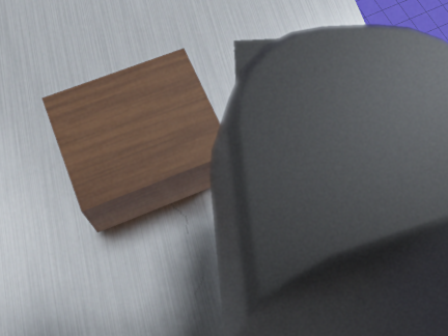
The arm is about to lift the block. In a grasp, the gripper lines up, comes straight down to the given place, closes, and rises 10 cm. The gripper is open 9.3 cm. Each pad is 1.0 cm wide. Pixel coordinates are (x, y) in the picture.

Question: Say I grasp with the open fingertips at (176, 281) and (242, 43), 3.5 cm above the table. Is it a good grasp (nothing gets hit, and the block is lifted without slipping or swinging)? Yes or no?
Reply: No
